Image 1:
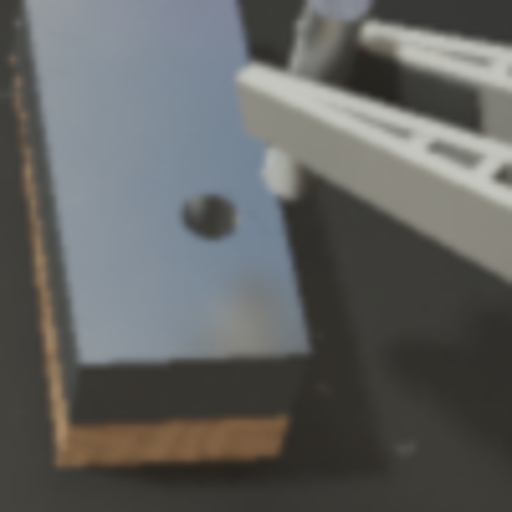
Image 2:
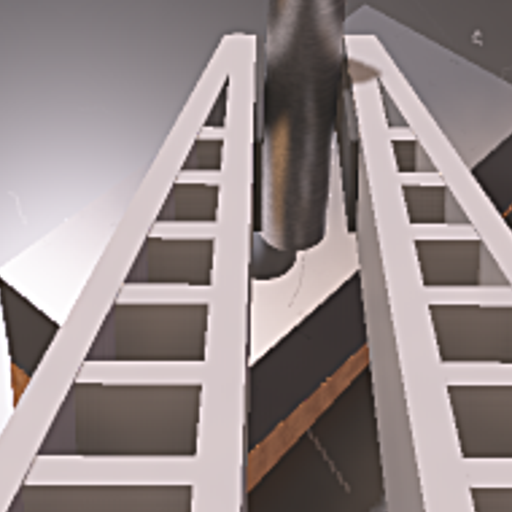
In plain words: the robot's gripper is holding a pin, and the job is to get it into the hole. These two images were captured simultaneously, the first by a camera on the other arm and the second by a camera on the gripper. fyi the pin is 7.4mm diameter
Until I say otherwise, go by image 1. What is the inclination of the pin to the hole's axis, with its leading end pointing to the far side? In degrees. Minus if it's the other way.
-1.9
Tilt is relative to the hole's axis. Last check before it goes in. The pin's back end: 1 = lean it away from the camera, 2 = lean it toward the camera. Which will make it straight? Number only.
2
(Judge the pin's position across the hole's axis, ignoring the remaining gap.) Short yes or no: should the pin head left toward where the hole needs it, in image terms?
Yes
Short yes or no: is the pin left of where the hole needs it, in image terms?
No
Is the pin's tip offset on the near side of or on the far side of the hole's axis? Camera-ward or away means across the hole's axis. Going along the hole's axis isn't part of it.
Near side
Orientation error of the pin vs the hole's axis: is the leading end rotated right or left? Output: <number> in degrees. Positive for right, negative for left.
+1.2
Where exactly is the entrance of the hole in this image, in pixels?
x=210, y=216
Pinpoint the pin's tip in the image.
x=291, y=177
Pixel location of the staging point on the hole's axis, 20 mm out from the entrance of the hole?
x=234, y=127
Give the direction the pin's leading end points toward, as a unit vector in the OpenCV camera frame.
[0.02, 0.58, 0.82]
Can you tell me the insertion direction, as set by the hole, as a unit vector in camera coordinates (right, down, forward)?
[0.01, 0.55, 0.84]
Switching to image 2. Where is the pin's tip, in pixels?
x=292, y=226
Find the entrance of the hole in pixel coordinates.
x=263, y=254
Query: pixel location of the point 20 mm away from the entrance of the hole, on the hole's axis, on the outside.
x=265, y=131
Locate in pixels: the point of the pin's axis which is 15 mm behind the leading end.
x=299, y=121
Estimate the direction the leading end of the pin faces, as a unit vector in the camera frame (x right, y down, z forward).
[-0.04, 0.79, 0.61]
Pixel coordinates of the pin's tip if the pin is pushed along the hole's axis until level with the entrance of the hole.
x=289, y=311
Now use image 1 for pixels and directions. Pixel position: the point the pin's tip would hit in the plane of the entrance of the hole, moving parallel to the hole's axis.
x=272, y=239
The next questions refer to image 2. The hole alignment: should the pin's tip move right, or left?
Left
